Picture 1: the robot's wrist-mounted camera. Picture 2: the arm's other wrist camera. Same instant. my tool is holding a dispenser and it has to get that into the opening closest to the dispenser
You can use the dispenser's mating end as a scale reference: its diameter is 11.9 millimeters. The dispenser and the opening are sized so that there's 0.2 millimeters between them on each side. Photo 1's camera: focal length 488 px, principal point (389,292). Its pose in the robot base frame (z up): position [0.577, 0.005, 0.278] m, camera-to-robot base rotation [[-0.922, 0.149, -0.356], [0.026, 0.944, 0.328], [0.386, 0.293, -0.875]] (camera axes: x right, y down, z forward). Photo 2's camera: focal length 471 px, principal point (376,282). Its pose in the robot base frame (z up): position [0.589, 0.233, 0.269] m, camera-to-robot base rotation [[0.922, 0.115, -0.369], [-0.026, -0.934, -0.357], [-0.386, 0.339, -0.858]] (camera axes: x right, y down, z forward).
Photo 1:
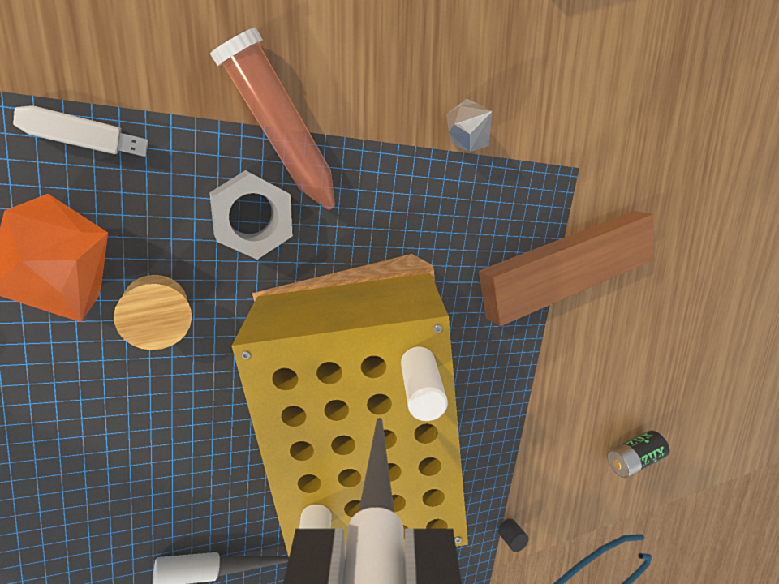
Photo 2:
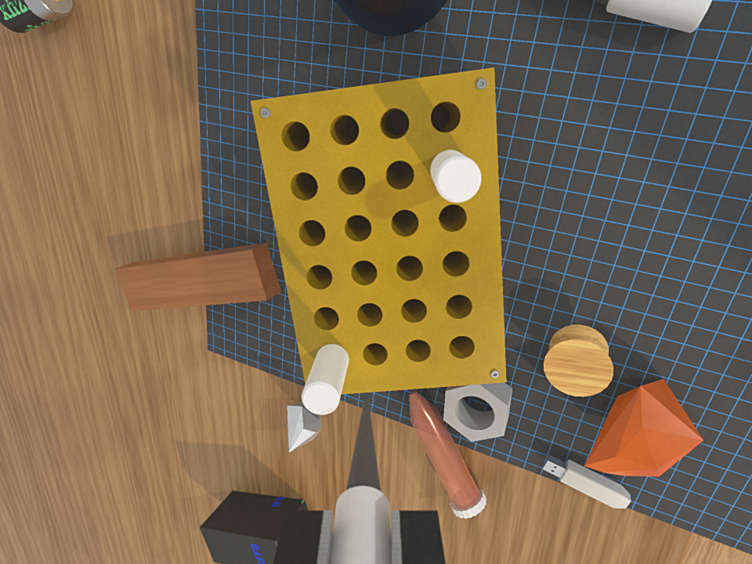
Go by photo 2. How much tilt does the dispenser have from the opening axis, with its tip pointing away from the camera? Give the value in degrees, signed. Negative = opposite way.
-1
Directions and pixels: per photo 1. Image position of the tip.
(379,420)
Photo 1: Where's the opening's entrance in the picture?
(373,366)
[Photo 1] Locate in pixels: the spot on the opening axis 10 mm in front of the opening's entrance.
(374,377)
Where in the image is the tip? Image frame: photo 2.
(366,402)
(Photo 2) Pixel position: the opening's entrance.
(375,354)
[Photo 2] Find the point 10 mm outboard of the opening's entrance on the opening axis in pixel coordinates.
(373,364)
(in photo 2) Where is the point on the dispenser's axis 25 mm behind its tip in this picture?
(364,443)
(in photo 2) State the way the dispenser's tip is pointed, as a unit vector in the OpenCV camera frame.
[0.00, -0.34, 0.94]
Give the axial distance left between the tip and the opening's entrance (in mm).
43
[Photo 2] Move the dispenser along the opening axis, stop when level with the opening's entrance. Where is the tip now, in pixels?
(373,354)
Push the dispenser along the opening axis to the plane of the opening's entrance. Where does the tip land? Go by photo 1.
(375,366)
